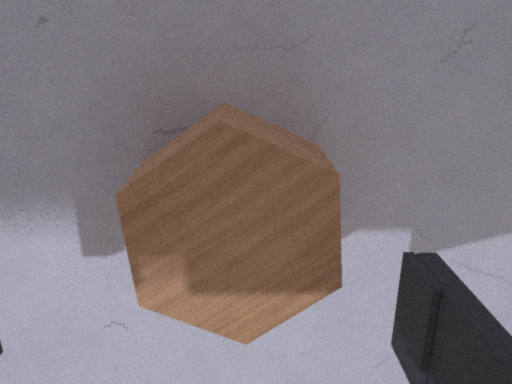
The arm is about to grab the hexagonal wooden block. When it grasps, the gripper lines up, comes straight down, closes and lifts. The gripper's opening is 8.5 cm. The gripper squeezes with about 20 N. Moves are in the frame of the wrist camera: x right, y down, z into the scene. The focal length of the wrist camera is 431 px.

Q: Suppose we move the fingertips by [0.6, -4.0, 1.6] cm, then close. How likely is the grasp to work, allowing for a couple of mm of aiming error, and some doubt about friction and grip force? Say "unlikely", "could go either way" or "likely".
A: could go either way
